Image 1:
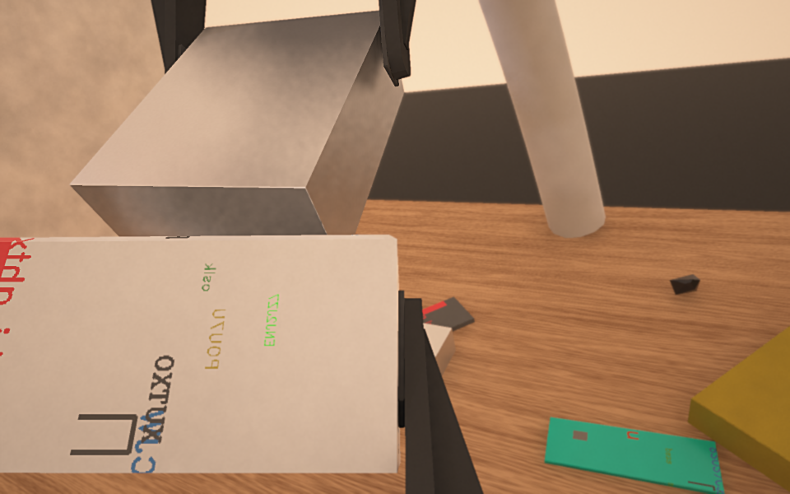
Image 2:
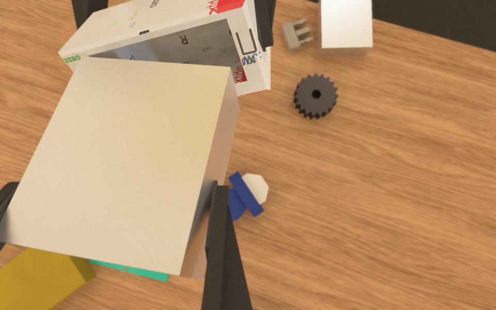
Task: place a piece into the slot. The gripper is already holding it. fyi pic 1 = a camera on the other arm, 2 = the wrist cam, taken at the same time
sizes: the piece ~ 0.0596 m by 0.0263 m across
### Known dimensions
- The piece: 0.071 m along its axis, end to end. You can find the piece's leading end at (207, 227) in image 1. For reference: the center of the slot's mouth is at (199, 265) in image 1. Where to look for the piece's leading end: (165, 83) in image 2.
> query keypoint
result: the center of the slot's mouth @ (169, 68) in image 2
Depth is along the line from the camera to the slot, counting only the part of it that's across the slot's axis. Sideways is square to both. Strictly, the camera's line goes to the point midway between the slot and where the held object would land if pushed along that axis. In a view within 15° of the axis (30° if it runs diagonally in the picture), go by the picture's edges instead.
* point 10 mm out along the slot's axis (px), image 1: (206, 224)
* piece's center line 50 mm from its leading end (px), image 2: (125, 200)
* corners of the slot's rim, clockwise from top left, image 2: (88, 55), (226, 18), (247, 80), (126, 107)
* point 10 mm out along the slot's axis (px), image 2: (164, 82)
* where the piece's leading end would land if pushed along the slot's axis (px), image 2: (170, 70)
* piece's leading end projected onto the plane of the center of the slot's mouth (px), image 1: (201, 267)
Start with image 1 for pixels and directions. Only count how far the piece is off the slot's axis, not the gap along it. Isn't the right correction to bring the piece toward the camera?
Yes
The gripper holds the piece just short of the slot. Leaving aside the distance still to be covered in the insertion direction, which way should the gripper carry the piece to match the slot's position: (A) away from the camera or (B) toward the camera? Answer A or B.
B
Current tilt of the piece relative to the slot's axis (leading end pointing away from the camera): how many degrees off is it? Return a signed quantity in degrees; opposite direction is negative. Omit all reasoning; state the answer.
-10
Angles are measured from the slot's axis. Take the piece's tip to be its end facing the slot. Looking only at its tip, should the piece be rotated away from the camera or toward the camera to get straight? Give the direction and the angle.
Away from the camera, 10°
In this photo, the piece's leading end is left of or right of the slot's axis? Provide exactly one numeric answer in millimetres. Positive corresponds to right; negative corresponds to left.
0.4
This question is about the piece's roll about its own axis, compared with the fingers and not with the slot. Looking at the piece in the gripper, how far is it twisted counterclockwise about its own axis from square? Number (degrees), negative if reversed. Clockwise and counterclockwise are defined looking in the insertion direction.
7
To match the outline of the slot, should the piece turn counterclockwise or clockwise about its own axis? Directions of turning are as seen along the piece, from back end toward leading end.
counterclockwise
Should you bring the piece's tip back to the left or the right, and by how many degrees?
The right, 17°
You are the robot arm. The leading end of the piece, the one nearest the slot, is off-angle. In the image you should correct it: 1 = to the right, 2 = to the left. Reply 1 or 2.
1
